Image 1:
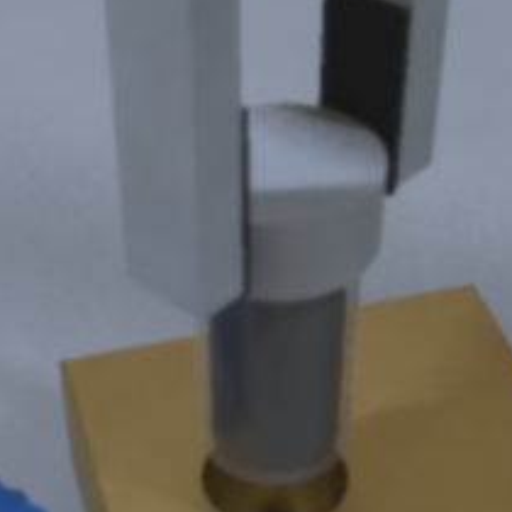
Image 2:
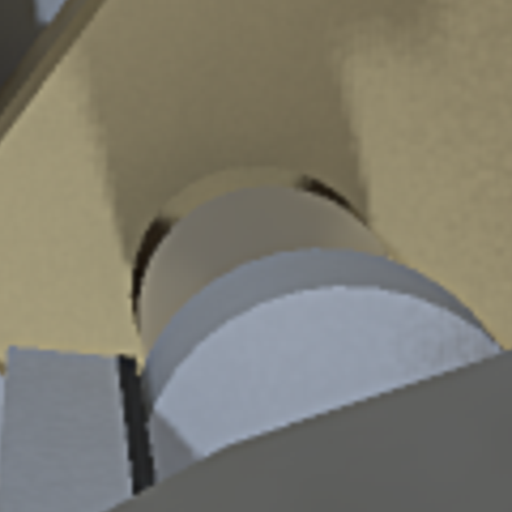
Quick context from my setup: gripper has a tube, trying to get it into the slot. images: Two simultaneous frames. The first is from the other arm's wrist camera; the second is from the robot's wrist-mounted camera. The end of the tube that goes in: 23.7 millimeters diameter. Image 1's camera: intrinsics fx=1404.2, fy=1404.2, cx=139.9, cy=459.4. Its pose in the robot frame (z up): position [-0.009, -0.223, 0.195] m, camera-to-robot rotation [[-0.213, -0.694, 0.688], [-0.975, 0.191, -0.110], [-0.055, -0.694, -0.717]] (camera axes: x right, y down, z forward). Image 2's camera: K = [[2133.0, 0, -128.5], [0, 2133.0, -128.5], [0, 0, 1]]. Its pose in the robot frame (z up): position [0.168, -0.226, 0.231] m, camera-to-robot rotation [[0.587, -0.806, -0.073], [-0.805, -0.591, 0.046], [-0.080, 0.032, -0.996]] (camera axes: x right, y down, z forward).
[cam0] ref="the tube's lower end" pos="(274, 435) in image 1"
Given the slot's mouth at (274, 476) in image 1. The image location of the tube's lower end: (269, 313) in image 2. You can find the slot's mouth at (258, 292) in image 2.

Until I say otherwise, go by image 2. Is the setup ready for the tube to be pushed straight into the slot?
Yes. It's lined up and straight, so push it straight in.
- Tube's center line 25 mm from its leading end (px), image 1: (276, 315)
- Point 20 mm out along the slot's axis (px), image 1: (276, 387)
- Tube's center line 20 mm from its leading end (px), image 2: (294, 372)
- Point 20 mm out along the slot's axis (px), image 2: (282, 345)
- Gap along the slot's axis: 9.3 mm
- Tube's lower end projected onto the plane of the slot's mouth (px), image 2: (259, 290)
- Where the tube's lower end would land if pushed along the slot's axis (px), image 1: (273, 475)
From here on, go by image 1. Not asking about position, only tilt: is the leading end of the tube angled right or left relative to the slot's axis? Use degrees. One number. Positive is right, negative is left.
0
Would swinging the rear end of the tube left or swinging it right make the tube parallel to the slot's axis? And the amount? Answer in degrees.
0°
